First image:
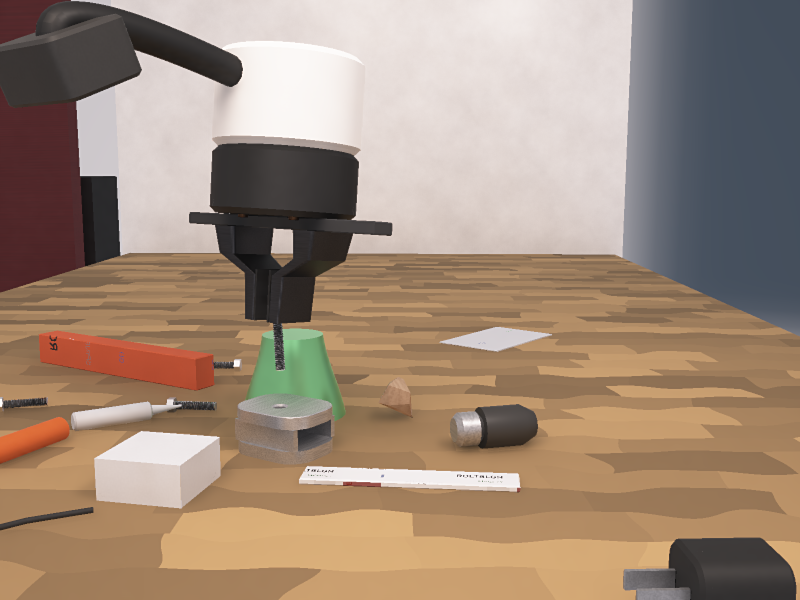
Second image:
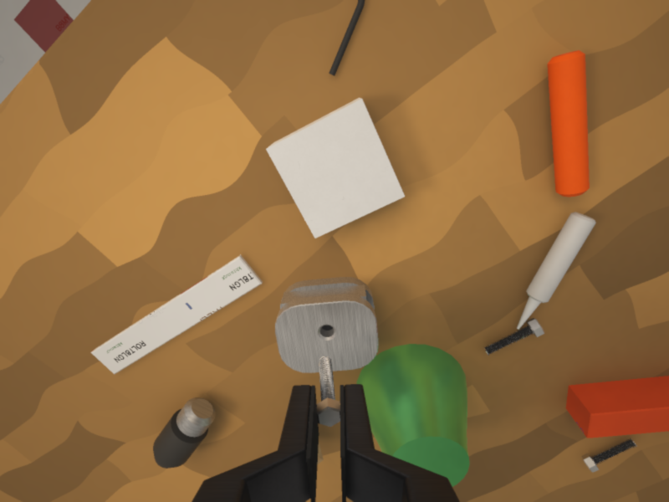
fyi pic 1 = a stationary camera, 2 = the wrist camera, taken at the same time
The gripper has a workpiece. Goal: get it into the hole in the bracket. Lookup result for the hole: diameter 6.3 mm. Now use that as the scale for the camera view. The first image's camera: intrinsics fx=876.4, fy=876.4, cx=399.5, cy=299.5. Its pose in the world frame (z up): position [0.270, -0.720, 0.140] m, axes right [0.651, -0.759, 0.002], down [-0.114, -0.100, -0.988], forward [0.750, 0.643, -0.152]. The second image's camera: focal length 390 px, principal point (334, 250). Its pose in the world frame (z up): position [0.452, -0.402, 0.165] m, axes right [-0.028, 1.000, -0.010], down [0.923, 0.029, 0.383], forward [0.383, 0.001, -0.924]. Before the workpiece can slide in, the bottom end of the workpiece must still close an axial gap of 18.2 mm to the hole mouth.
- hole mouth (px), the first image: (279, 406)
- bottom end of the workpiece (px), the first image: (280, 369)
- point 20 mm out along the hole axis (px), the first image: (279, 366)
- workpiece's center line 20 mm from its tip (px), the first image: (277, 329)
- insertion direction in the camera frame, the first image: [0.00, 0.99, 0.15]
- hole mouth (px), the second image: (327, 332)
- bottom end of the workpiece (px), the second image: (325, 360)
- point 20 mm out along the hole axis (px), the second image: (325, 362)
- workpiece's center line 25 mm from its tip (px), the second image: (328, 410)
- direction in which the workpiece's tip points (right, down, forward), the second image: [-0.07, -0.40, 0.92]
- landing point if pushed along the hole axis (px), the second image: (326, 333)
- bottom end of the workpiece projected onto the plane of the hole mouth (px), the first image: (281, 405)
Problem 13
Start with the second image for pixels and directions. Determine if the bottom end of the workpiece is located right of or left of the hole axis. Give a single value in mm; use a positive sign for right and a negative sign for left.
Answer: -0.2
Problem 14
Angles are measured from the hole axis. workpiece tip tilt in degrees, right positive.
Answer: -5
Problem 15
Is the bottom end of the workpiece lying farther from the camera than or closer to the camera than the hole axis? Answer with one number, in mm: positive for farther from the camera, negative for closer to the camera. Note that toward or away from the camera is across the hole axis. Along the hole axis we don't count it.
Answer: +0.8
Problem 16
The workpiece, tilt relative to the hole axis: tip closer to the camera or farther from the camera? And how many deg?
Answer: closer, 1°
